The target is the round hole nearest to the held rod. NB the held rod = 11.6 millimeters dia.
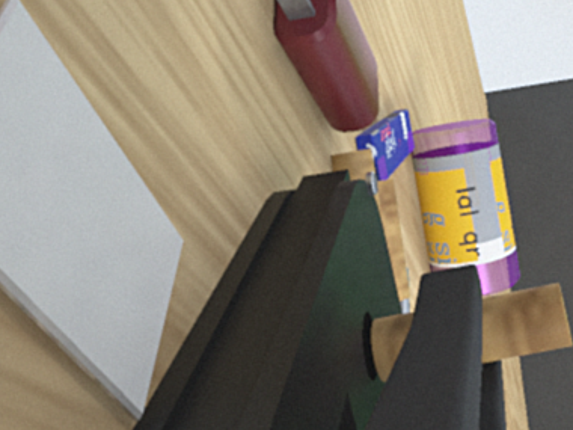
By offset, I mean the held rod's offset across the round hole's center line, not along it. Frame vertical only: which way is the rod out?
Toward the bottom

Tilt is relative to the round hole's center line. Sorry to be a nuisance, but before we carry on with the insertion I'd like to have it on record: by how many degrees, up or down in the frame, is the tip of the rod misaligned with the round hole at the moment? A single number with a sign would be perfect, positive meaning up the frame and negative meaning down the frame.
-3.0°
